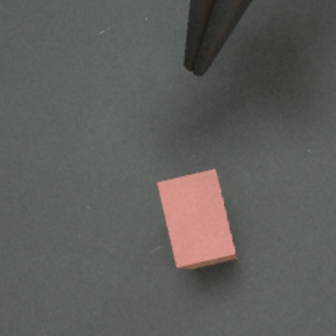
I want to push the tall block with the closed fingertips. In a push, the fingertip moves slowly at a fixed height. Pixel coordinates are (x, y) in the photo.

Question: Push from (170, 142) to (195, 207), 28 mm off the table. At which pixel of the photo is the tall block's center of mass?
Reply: (202, 225)

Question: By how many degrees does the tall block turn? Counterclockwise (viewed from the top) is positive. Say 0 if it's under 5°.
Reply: 0
